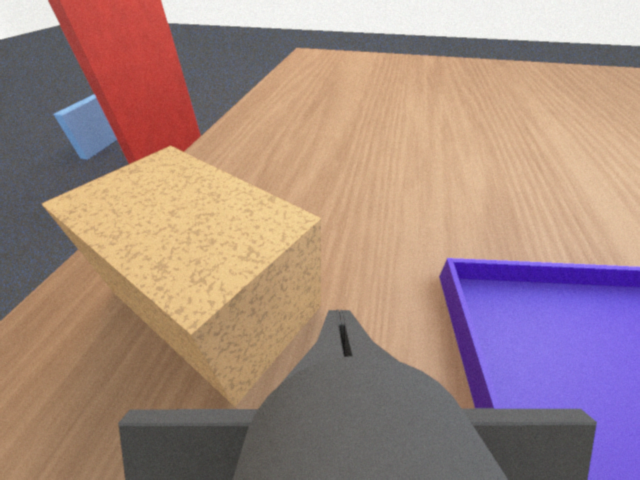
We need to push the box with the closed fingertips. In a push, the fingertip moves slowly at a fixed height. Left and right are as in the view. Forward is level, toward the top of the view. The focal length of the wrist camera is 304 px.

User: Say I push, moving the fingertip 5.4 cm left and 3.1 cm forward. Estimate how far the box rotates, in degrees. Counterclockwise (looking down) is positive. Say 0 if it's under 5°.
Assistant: 0

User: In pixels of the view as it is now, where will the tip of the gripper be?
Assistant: (245, 278)
